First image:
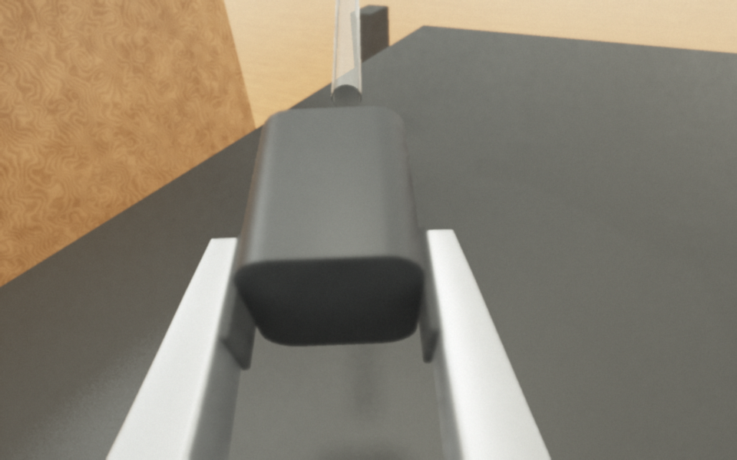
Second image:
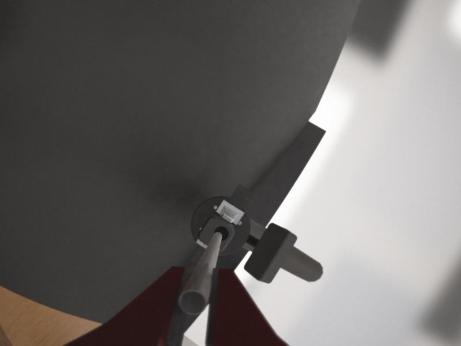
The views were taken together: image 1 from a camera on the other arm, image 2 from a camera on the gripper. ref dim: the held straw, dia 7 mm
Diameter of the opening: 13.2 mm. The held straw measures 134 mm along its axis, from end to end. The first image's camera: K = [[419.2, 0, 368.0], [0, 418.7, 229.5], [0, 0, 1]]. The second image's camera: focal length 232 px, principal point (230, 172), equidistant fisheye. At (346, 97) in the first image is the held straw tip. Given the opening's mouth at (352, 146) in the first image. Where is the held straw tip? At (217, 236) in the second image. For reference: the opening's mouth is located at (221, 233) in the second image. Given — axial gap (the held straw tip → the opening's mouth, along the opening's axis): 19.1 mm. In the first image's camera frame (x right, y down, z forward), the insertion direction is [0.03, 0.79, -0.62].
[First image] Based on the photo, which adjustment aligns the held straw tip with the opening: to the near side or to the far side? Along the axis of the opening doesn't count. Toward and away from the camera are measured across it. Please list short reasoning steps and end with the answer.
Tip at (346, 97), opening at (352, 146)
Gap along the axis ≈ 19.1 mm
Pushed straight in, it lands at (346, 153)
Its miss has a component of 7.7 px to the far side
Scale that way ≈ 3.84 px/mm
Offset = 7.7 / 3.84 = 2.0 mm
Answer: near side
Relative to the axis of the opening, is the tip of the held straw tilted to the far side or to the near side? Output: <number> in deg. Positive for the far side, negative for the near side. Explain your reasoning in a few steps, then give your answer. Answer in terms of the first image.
Tip at (346, 97)
30 mm back along its center line: (347, 33)
If it were straight, that would be at (346, 33)
The difference has a component of 0.0 px to the near side
At about 3.6 px/mm, that's 0.0 / 3.6 = 0.0 mm
Its tail end leans asin(0.0 / 30) = 0° that way
Answer: 0
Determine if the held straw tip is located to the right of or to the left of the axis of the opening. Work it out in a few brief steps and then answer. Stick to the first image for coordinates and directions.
Tip at (346, 97), opening at (352, 146)
Gap along the axis ≈ 19.1 mm
Pushed straight in, it lands at (346, 153)
Its miss has a component of 6.4 px left
Scale that way ≈ 5.0 px/mm
Offset = 6.4 / 5.0 = 1.3 mm
Answer: left
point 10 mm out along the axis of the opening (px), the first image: (352, 114)
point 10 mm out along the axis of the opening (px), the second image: (220, 234)
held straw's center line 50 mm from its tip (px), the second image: (213, 246)
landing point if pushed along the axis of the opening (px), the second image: (218, 233)
